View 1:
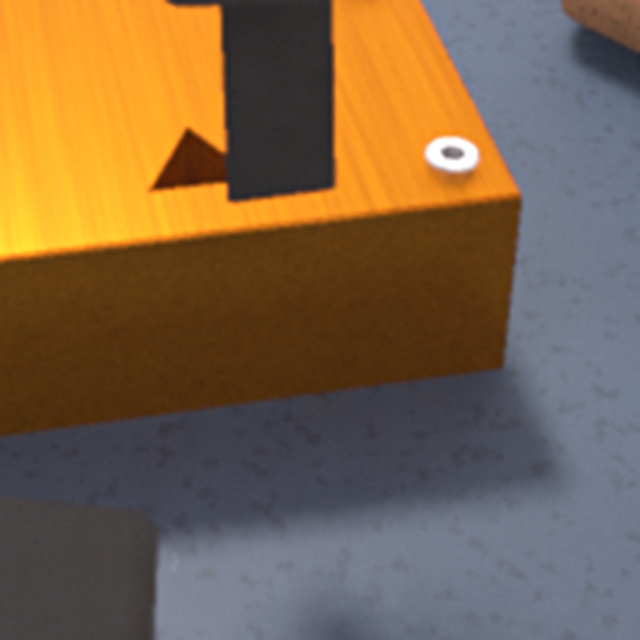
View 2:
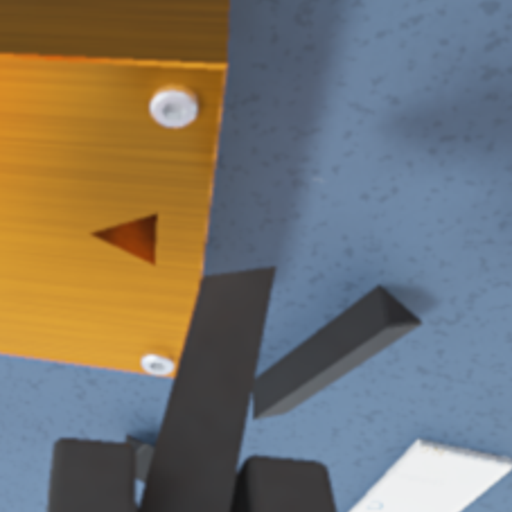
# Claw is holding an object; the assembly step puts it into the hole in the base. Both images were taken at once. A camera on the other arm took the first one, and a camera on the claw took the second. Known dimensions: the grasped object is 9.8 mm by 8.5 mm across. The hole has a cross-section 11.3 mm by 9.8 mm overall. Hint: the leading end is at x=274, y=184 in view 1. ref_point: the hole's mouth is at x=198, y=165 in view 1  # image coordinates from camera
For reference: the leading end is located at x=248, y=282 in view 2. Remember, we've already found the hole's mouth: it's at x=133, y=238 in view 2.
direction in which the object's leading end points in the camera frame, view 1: [0.04, 0.93, 0.37]
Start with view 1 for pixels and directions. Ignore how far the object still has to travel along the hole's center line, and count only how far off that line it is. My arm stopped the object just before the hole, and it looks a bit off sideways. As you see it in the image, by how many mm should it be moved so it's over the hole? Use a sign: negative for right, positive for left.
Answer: +7.2 mm
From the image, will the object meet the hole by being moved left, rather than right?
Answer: Yes
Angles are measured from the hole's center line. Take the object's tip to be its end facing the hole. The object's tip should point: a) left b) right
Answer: a
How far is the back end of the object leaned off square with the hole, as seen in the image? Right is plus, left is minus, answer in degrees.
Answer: -2°
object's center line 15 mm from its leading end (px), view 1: x=270, y=32
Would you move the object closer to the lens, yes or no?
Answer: No
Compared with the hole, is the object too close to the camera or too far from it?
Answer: Too close
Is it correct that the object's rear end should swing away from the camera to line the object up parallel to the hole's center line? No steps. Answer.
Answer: no
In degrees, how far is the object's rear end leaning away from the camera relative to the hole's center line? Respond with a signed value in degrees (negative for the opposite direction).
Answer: 9
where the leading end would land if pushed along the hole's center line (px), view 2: x=248, y=228
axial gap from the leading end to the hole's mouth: 9.3 mm
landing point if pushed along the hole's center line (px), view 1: x=273, y=263
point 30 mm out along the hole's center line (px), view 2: x=104, y=432
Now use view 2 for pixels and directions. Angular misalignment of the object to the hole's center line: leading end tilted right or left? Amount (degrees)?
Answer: right, 9°
